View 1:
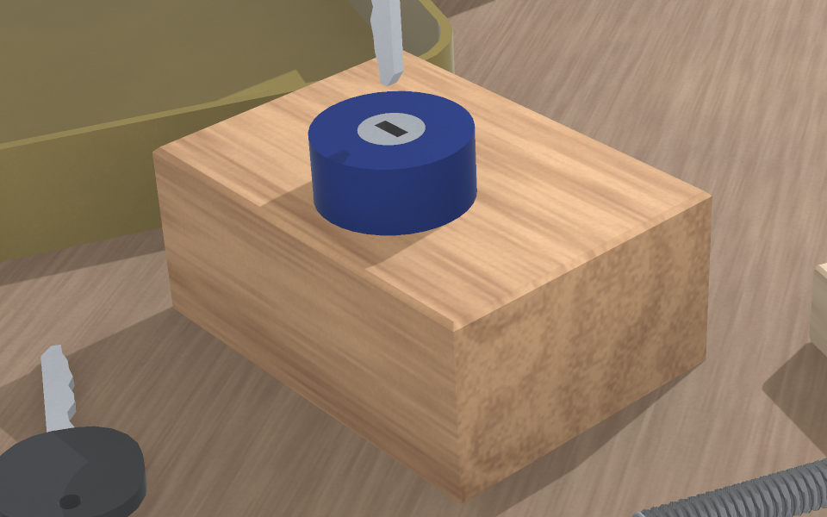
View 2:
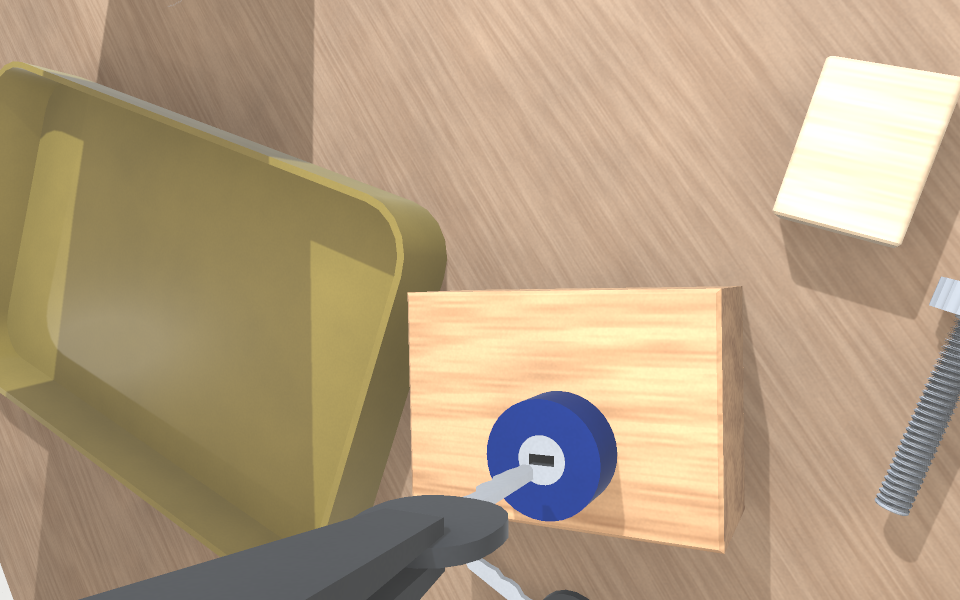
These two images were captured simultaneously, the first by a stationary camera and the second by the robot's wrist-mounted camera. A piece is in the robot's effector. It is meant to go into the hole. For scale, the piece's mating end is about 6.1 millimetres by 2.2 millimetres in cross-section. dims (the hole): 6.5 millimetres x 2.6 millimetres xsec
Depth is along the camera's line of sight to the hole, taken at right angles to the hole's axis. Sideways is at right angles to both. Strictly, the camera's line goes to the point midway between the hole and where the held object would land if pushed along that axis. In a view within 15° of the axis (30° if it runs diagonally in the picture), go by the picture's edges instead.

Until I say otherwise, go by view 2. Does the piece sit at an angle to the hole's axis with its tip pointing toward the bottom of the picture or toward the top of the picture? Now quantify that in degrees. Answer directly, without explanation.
0°
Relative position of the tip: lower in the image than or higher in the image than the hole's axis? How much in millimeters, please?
0 mm
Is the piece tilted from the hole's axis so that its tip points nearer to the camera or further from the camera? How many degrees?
0°
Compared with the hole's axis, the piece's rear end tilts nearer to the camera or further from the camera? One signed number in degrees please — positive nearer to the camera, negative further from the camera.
0
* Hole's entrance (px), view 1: (391, 128)
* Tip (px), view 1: (388, 82)
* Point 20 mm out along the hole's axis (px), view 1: (385, 25)
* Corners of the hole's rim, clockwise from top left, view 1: (373, 125), (385, 120), (408, 132), (397, 137)
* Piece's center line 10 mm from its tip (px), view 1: (385, 30)
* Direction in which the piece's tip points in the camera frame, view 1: [0.05, 0.85, 0.52]
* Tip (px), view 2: (526, 469)
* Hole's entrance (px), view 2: (541, 460)
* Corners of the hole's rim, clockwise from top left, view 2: (528, 453), (553, 456), (554, 467), (529, 464)
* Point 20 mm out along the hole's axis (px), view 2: (505, 481)
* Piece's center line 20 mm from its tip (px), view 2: (486, 493)
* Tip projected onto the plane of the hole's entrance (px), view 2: (541, 460)
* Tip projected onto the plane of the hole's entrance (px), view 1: (391, 129)
